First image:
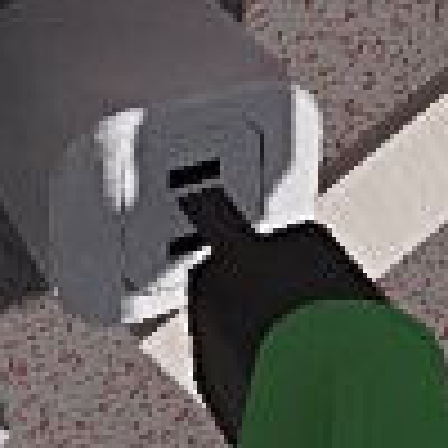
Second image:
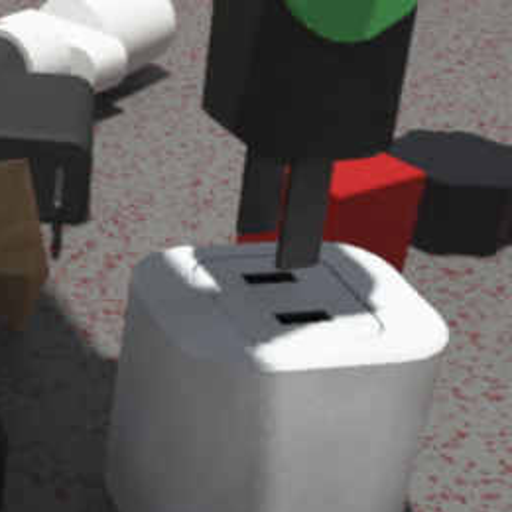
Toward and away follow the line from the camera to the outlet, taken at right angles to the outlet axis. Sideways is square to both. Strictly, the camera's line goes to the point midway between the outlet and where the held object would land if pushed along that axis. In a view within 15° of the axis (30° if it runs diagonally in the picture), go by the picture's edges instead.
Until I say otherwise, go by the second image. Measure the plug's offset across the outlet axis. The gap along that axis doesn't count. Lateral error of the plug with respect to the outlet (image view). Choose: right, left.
Left

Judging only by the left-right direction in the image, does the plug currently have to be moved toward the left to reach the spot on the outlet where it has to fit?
No

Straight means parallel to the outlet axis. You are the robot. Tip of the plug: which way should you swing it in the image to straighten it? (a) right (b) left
b

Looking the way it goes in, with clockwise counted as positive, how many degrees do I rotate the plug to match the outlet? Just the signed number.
+4
